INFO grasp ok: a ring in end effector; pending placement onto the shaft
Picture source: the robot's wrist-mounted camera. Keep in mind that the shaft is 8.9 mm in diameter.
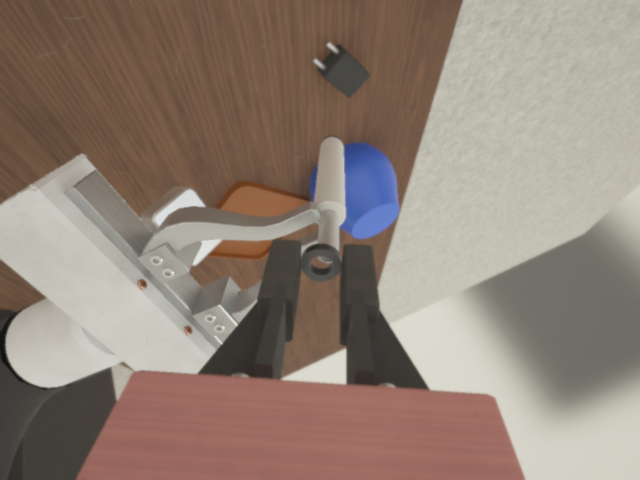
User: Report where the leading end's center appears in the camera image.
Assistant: [321, 259]
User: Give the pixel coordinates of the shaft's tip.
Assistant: [327, 256]
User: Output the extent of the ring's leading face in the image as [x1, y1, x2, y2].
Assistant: [301, 242, 341, 274]
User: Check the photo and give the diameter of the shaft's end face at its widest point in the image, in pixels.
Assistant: 15
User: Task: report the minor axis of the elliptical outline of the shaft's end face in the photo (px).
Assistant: 12
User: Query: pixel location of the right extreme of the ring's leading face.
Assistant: [341, 260]
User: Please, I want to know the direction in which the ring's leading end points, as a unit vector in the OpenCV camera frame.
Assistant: [0.04, -0.57, 0.82]
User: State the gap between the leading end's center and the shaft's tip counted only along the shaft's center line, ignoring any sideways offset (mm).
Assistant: 2
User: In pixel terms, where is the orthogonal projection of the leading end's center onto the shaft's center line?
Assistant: [327, 259]
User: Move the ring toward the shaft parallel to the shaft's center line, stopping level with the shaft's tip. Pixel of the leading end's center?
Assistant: [321, 255]
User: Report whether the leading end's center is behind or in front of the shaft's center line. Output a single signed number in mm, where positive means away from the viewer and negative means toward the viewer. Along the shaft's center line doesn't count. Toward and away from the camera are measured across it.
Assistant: 0
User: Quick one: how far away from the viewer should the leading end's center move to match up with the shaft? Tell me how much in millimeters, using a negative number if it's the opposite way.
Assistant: 0
